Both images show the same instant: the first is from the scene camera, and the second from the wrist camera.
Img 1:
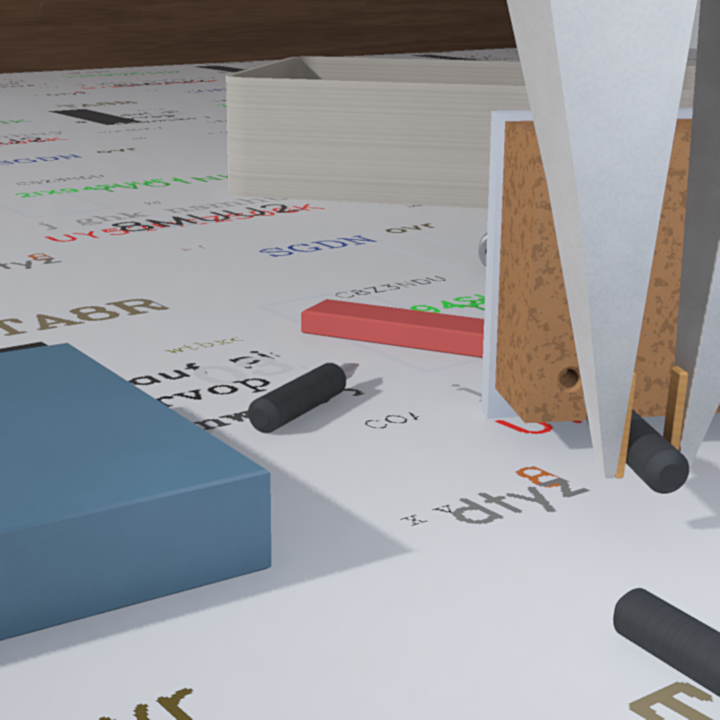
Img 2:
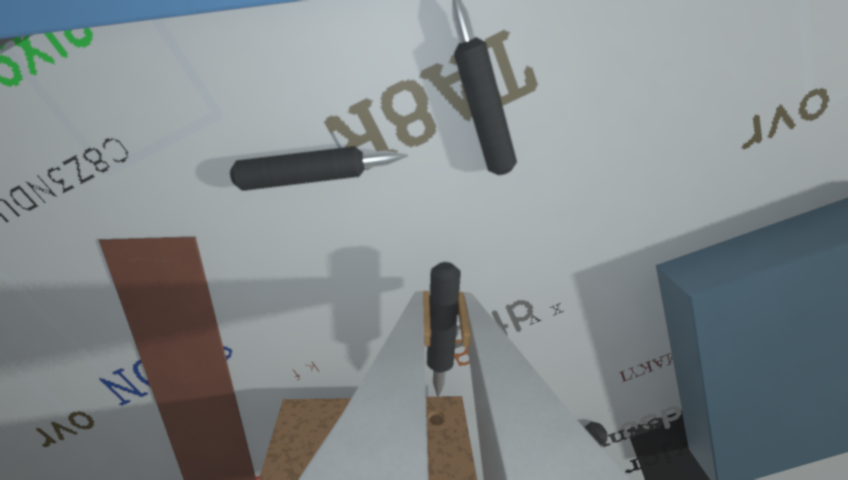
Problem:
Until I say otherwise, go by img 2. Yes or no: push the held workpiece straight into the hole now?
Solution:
Yes. It's lined up and straight, so slide it straight in.
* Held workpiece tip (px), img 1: (584, 392)
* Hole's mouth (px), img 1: (570, 379)
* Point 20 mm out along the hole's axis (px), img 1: (599, 407)
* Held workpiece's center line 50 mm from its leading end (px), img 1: (670, 475)
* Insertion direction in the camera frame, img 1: [-0.17, -0.28, 0.94]
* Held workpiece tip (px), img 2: (437, 396)
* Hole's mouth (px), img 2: (436, 418)
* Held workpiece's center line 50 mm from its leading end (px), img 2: (446, 266)
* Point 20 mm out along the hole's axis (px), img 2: (439, 373)
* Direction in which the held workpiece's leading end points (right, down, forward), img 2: [-0.03, 0.90, 0.43]
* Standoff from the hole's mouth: 1.00 cm
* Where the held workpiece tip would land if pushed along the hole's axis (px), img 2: (436, 418)
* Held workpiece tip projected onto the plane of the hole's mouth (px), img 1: (570, 379)

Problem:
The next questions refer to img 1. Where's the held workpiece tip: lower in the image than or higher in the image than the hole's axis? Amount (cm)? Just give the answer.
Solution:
Higher, 0.01 cm
